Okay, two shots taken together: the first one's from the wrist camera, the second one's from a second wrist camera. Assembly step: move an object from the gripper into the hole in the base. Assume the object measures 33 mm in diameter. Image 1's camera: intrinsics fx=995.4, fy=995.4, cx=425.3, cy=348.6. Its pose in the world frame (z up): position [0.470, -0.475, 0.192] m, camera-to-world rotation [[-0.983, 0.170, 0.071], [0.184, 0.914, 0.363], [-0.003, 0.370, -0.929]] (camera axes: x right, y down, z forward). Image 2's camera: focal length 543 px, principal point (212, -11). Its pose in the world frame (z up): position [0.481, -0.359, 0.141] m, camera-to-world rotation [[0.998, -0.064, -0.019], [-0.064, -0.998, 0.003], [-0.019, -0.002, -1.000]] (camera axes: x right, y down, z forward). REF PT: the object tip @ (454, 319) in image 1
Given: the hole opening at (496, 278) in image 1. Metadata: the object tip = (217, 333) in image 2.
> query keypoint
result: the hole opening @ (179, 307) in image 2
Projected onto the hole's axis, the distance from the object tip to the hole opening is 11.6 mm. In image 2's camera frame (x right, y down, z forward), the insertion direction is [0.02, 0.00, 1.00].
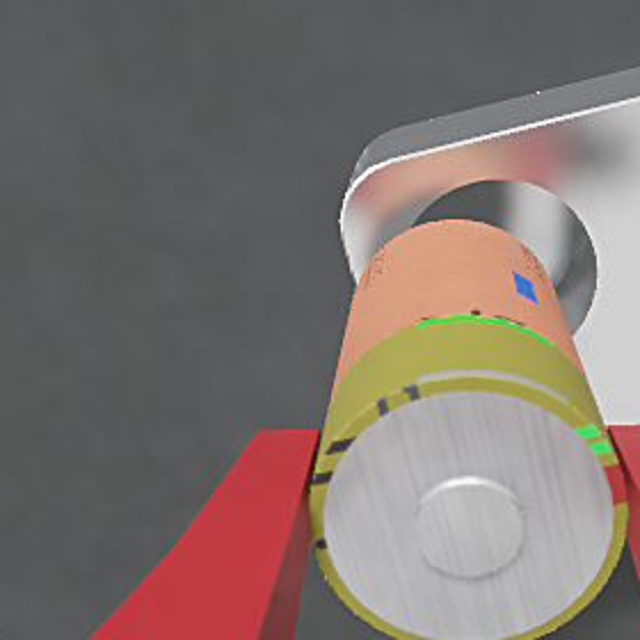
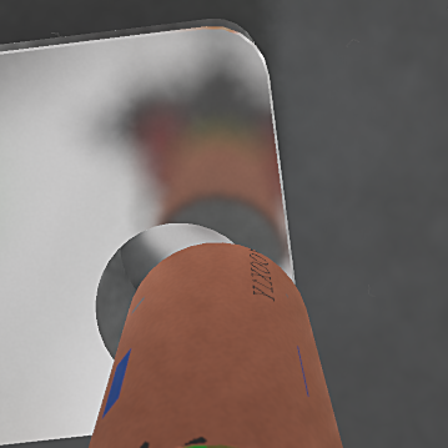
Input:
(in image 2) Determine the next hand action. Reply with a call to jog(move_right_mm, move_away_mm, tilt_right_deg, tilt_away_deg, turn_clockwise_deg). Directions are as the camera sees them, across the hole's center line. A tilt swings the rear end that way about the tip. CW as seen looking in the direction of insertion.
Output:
jog(-7.5, 2.8, 0, 0, 0)
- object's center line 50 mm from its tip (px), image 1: (464, 471)
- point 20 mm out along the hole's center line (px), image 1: (505, 319)
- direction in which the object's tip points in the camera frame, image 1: [0.00, -0.37, 0.93]
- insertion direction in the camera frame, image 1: [0.00, -0.37, 0.93]
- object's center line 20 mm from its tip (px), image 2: (216, 421)
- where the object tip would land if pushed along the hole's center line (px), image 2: (218, 297)
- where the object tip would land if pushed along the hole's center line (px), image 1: (452, 296)
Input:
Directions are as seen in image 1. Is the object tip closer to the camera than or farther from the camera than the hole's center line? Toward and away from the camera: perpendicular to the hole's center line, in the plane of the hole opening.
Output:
farther
